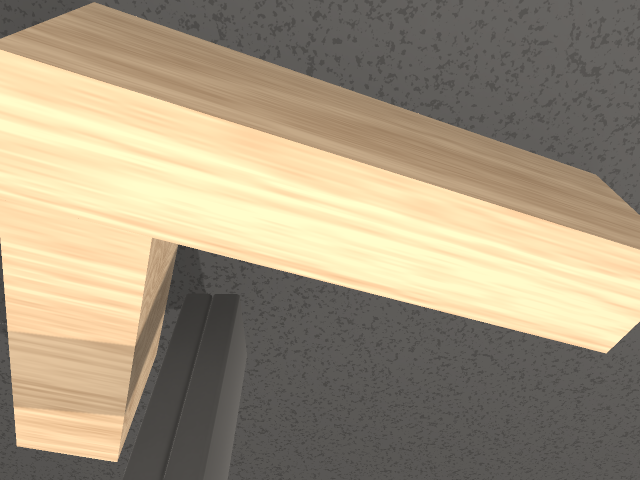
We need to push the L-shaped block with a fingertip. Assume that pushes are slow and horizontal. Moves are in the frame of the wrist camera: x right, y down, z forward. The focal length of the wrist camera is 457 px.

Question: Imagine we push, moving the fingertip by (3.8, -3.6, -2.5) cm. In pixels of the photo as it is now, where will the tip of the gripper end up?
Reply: (395, 154)

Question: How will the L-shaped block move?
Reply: It slides, and turns counterclockwise by about 10° (seen from above).
